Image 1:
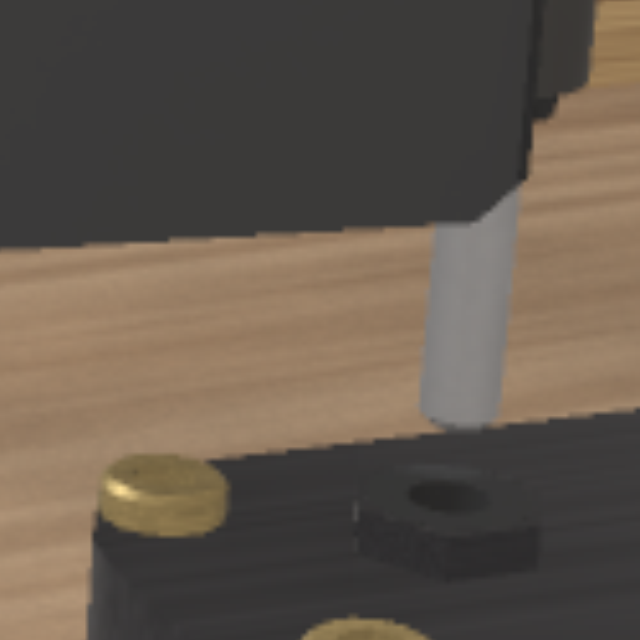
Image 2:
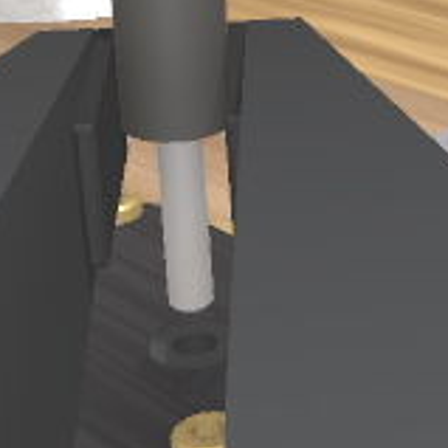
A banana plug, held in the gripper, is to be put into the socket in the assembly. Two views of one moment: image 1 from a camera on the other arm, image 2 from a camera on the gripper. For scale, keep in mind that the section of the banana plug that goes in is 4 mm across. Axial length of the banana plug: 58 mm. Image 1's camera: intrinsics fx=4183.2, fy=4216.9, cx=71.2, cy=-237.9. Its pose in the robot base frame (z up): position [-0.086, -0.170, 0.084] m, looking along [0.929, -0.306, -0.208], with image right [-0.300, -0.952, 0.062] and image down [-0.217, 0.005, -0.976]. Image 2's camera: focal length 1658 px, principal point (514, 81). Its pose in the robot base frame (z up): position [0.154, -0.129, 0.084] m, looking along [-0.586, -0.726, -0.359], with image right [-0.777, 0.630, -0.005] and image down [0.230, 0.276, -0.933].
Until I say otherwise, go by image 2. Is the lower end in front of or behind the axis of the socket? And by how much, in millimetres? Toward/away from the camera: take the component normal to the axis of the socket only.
0.1 mm behind
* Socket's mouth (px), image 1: (449, 497)
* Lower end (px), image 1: (457, 421)
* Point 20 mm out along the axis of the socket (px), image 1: (482, 106)
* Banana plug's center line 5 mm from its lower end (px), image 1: (466, 324)
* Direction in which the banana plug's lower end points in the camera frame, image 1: [-0.07, 0.97, 0.22]
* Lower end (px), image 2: (191, 305)
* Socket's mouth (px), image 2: (194, 344)
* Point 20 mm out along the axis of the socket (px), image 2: (177, 143)
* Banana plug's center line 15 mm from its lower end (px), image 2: (180, 153)
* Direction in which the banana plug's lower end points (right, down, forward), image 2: [0.00, 0.94, 0.35]
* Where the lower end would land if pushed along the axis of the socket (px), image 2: (194, 343)
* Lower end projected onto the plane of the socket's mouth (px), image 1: (451, 498)
